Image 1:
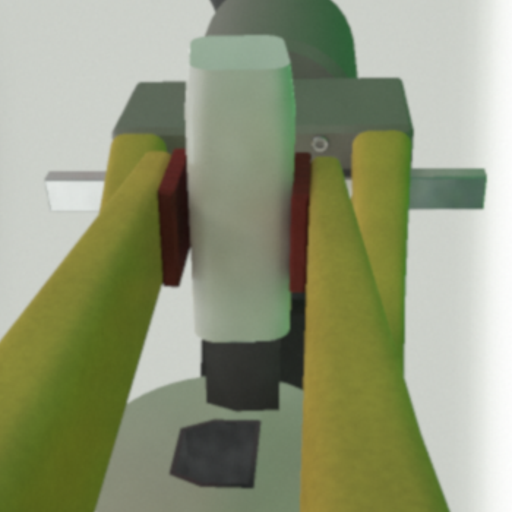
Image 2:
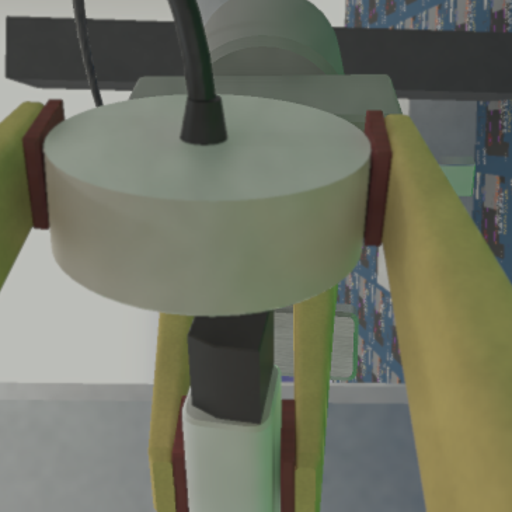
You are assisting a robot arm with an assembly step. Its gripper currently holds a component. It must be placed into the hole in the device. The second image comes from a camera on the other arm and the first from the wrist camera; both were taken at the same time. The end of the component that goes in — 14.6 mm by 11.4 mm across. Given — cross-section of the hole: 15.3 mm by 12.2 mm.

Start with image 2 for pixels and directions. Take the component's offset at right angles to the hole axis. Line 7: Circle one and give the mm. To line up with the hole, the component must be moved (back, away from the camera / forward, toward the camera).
Back, away from the camera, 2.6 mm
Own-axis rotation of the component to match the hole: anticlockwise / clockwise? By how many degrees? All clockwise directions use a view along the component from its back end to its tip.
Clockwise, 7°
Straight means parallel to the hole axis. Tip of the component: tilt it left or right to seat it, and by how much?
Right by 3°
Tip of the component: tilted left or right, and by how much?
Left by 3°
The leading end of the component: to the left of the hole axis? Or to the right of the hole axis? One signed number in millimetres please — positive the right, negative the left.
4.4
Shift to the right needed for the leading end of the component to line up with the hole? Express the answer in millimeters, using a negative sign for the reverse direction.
-4.4
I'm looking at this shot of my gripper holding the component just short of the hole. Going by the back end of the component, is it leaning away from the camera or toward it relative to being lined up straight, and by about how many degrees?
Away from the camera, 5°
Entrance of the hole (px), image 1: (216, 451)
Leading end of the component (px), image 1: (241, 382)
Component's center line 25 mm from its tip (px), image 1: (240, 252)
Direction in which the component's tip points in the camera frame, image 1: [0.00, 0.88, 0.47]
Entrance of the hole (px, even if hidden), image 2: (203, 236)
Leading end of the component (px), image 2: (230, 317)
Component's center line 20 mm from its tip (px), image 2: (234, 415)
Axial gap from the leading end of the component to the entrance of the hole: 12.6 mm
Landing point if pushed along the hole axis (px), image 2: (232, 244)
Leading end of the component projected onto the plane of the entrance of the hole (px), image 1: (244, 443)
